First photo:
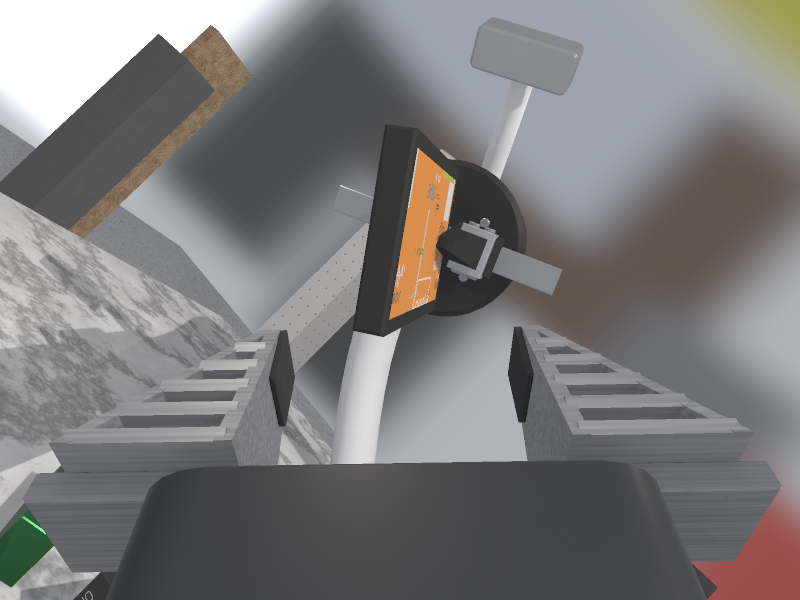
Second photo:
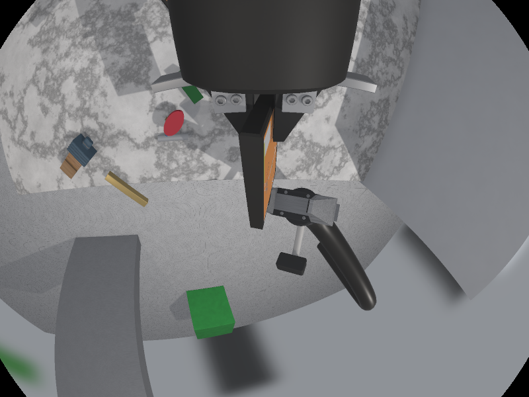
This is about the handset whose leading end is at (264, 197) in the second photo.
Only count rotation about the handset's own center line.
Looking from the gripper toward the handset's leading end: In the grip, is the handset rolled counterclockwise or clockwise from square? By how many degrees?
Clockwise, 11°
